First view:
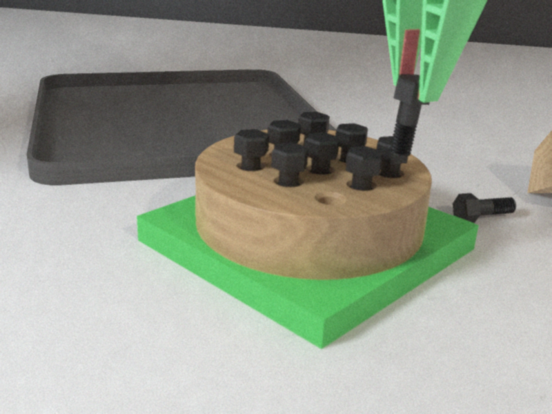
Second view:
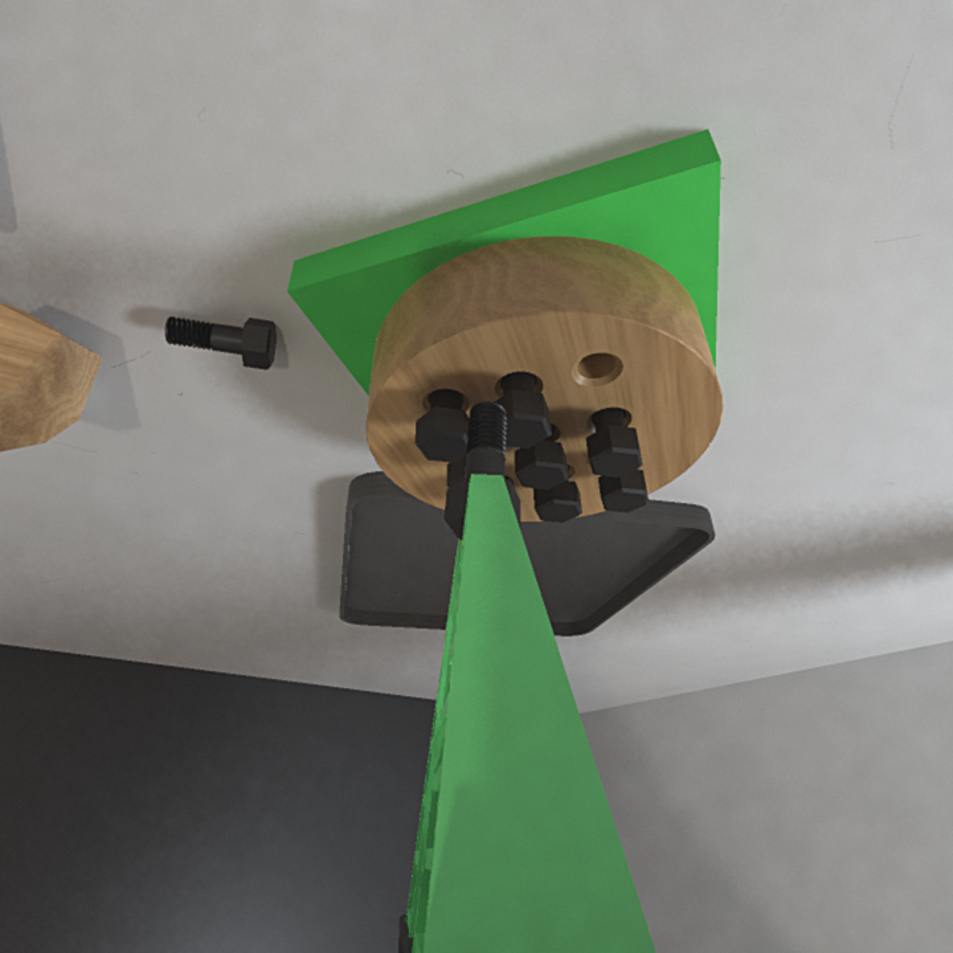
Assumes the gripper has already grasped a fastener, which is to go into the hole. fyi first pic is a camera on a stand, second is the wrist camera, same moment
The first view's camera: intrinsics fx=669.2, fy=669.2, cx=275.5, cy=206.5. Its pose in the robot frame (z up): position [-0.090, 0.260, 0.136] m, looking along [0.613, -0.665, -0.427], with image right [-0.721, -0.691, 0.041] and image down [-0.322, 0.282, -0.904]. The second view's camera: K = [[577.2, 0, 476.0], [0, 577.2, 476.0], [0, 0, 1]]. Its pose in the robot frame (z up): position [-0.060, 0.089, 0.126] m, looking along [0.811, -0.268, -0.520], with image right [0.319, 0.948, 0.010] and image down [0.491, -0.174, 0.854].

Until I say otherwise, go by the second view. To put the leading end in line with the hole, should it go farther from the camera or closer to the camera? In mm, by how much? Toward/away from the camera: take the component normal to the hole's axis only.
9 mm farther
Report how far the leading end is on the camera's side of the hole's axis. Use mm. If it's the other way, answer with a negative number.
9
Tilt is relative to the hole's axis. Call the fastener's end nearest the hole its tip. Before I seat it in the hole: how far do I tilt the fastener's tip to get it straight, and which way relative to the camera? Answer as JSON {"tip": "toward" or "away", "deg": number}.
{"tip": "toward", "deg": 4}
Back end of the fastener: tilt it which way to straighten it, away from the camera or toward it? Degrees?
Away from the camera, 4°
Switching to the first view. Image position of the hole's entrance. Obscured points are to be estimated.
(330, 198)
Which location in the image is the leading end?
(400, 153)
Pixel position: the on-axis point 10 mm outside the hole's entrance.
(332, 172)
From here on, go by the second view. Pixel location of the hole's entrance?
(597, 370)
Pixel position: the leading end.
(487, 412)
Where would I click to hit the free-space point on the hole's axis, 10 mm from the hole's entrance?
(602, 404)
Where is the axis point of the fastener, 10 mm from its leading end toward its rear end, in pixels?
(486, 450)
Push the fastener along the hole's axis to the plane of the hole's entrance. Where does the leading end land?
(486, 357)
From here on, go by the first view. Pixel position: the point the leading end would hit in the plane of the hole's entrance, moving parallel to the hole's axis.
(395, 192)
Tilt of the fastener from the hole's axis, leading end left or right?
Left
